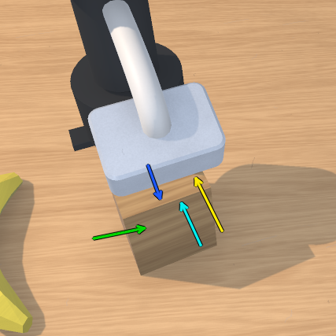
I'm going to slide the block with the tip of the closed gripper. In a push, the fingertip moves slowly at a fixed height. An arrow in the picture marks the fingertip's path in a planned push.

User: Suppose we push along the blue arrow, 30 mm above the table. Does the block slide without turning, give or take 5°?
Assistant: Yes.
